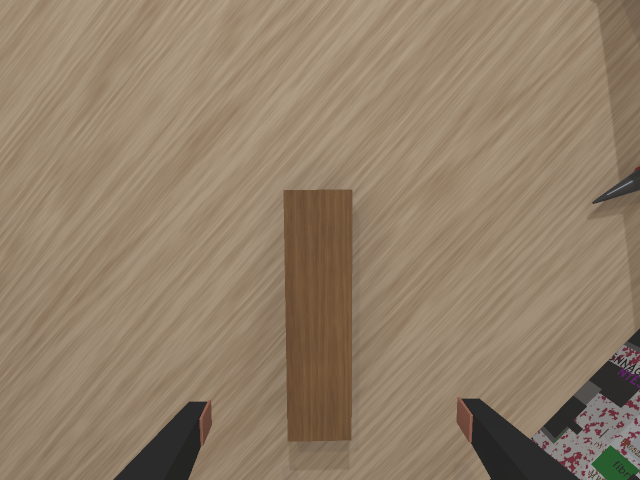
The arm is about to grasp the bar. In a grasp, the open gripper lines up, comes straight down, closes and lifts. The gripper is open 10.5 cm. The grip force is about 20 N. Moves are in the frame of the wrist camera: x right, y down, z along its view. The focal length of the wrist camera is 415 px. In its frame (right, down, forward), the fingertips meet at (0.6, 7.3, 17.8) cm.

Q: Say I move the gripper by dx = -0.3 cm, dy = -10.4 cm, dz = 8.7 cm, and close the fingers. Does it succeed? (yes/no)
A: yes

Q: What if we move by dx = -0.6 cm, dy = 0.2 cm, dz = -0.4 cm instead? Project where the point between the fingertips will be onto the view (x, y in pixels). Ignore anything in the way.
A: (320, 418)

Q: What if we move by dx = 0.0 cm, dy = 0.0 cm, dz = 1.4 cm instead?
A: (333, 398)

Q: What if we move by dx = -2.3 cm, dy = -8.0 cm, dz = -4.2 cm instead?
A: (269, 218)

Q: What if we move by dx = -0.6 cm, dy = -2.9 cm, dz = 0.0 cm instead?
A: (320, 342)

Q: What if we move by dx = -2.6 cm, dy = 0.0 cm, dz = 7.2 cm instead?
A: (287, 361)

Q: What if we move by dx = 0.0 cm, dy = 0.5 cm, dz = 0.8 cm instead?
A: (334, 414)

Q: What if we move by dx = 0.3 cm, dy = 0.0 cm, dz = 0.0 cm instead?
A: (343, 410)

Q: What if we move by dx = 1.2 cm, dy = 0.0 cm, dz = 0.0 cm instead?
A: (364, 410)
